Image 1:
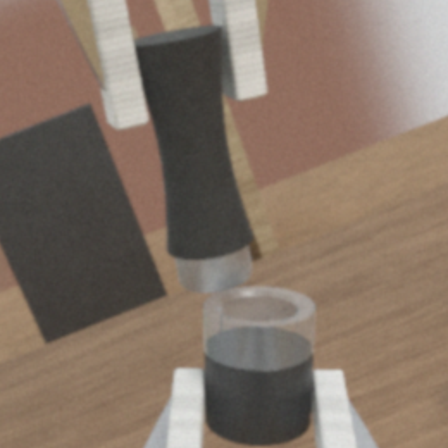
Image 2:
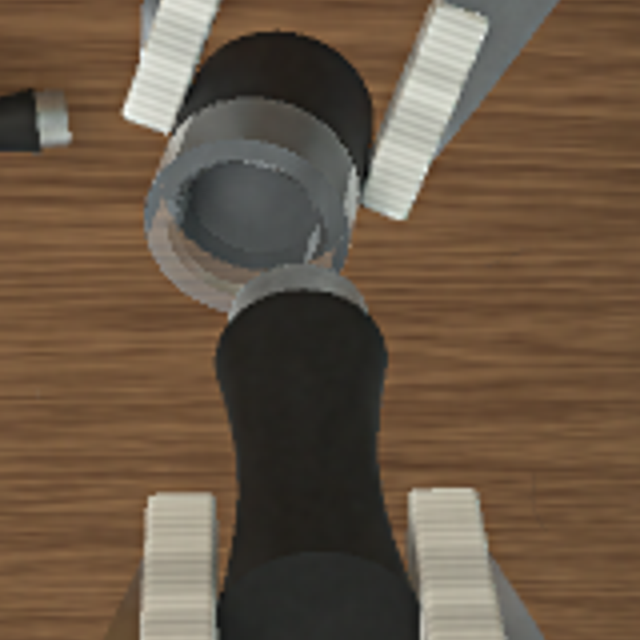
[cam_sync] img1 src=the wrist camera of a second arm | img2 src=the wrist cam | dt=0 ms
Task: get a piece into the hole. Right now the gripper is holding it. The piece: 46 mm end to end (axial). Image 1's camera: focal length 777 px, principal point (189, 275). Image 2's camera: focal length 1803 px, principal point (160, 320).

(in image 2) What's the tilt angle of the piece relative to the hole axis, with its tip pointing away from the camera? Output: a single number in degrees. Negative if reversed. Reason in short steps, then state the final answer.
Tip at (298, 321)
30 mm back along its center line: (310, 508)
If it were straight, that would be at (251, 516)
The difference has a component of 19.7 px toward the camera
At about 8.63 px/mm, that's 19.7 / 8.63 = 2.3 mm
Its rear end leans asin(2.3 / 30) = 4° that way, so its tip points away from the camera
Final answer: 4

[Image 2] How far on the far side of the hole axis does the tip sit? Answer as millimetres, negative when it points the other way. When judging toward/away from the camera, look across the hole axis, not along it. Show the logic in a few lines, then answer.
Image 2: tip at (298, 321), hole at (245, 230)
Image 1: tip at (216, 277), hole at (259, 305)
Let g be the gap along the axis, d the offset away from image 2's camera, and s the offset to the right in image 2
s ≈ 7.5 mm
In image 2 it looks 7.2 mm out along the axis: 0.55 g + 0.83 d - 0.03 s = 7.2
In image 1 it looks 5.2 mm out along the axis: 0.93 g + 0.35 d - 0.05 s = 5.2
Solving: g = 3.5 mm, d = 6.6 mm
Final answer: 6.6
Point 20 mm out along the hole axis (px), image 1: (260, 200)
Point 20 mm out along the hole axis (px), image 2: (210, 345)
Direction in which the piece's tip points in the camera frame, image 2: [0.03, -0.54, 0.84]
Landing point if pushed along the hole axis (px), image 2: (302, 301)
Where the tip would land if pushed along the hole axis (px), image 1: (216, 294)

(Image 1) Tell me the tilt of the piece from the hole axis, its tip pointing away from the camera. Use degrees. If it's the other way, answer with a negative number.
5

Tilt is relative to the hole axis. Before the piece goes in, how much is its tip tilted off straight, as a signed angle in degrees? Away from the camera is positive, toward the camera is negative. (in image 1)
+5°
